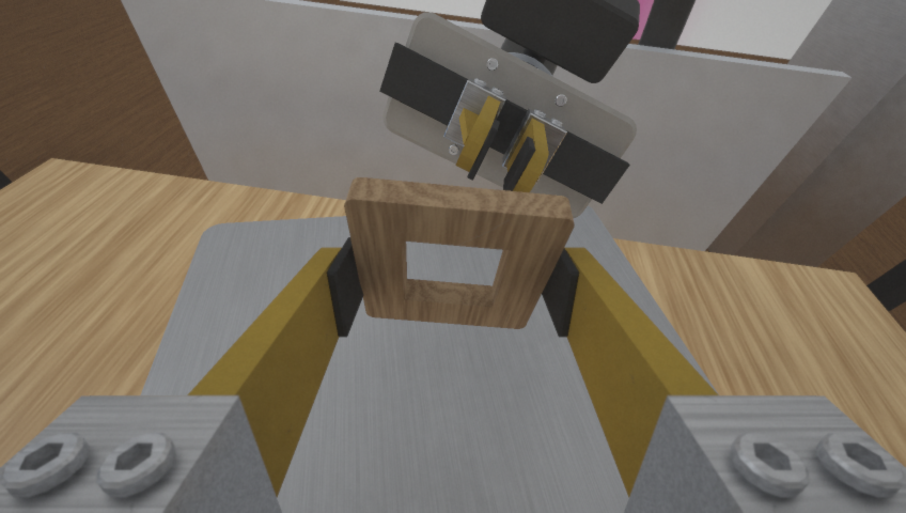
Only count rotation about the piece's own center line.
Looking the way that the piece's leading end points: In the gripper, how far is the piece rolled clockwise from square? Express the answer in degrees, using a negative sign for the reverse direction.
5

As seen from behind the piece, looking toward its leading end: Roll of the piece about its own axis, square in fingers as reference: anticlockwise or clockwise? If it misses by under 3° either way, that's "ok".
Clockwise

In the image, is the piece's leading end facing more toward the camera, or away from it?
Away

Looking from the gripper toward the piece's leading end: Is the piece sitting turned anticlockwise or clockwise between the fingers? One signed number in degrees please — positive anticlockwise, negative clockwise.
-5

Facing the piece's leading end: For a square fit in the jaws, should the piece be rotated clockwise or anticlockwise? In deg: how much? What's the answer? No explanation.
Clockwise, 5°
